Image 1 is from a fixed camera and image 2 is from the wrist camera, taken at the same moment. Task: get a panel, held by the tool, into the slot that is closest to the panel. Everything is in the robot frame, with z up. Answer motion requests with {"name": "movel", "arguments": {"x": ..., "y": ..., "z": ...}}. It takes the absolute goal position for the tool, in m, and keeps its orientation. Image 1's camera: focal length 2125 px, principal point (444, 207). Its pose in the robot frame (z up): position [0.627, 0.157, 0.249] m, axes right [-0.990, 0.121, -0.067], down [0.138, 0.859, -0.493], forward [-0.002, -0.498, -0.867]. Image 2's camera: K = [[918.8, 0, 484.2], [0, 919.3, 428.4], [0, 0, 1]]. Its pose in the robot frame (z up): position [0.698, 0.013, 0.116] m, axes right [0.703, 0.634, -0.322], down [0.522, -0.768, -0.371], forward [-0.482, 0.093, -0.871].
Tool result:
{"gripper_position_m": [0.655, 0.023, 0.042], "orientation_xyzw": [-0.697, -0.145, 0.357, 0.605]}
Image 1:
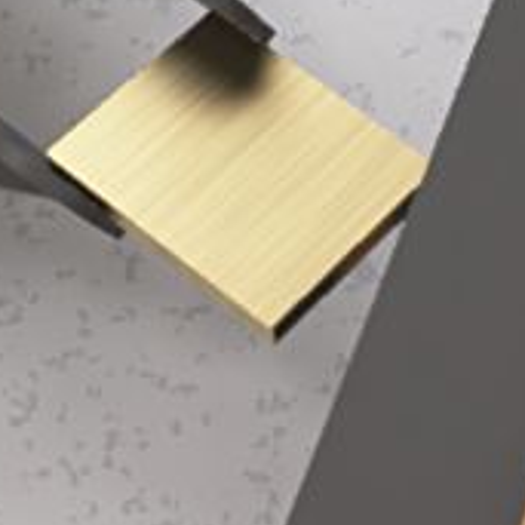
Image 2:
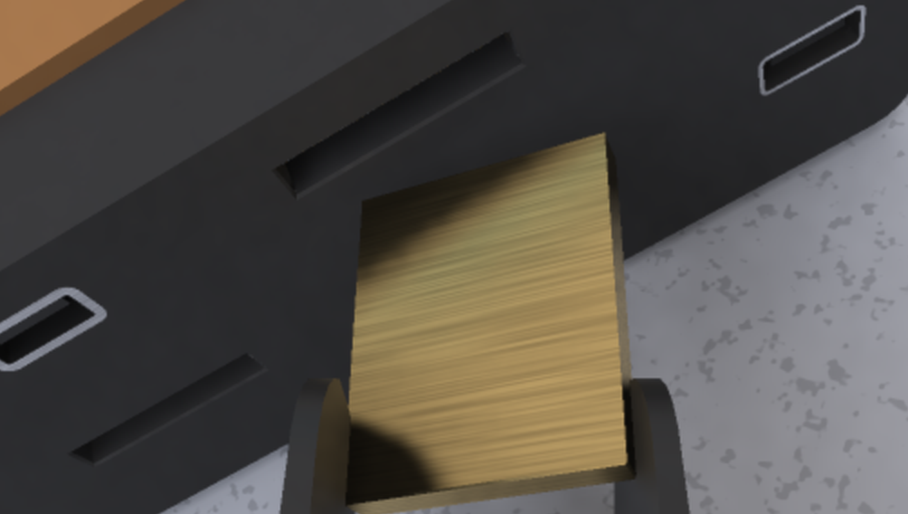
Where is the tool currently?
[0.655, 0.023, 0.042]

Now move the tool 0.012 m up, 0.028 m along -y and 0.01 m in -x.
{"name": "movel", "arguments": {"x": 0.645, "y": -0.005, "z": 0.054}}
